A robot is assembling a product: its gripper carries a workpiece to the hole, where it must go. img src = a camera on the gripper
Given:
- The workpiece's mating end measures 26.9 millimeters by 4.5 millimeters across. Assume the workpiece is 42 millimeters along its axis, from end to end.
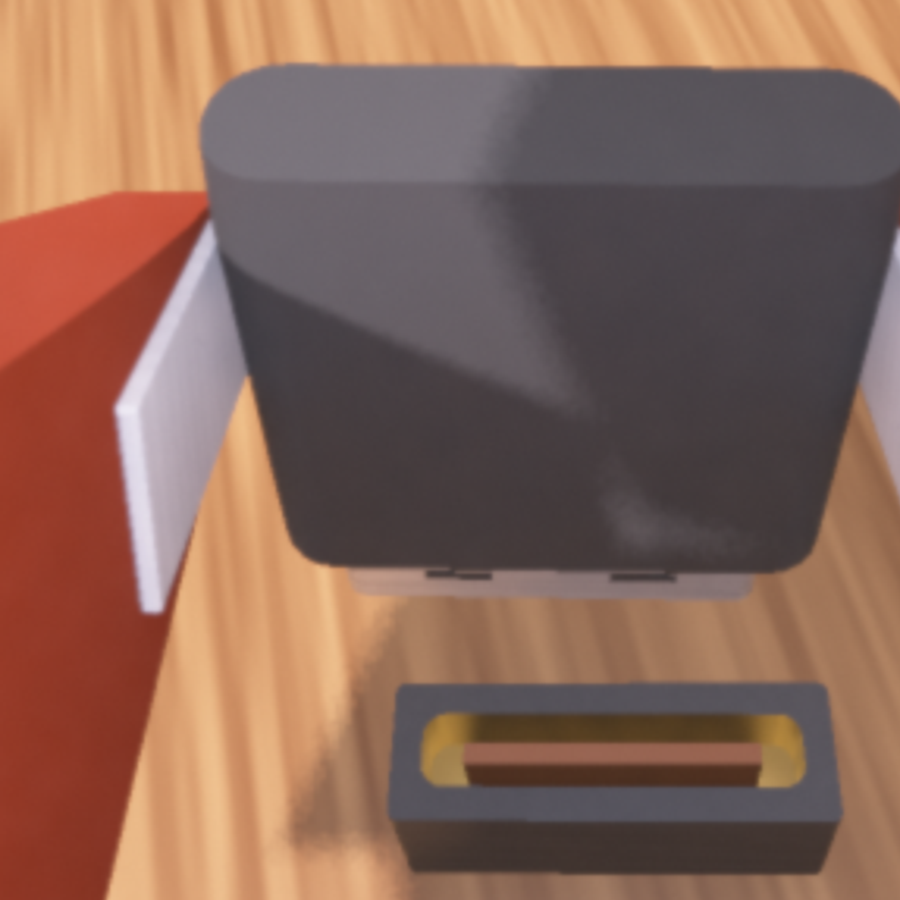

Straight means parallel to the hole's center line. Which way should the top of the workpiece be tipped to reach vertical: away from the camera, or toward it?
toward

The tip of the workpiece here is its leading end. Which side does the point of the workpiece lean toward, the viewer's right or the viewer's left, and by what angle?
The viewer's left, 3°

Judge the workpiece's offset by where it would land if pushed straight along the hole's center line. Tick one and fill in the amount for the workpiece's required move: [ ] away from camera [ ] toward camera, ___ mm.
Toward camera, 6.8 mm

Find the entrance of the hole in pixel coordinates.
(611, 749)

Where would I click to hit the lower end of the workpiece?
(550, 568)

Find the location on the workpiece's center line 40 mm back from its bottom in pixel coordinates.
(554, 155)

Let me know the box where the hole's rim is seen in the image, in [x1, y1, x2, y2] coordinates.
[422, 714, 804, 787]

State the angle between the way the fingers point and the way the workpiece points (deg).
68 deg

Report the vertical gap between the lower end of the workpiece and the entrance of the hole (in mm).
15.6 mm

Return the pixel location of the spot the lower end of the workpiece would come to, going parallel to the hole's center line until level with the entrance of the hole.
(558, 656)

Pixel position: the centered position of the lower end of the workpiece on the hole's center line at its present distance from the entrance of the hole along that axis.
(610, 668)

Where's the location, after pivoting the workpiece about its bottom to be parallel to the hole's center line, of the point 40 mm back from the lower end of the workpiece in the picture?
(517, 198)
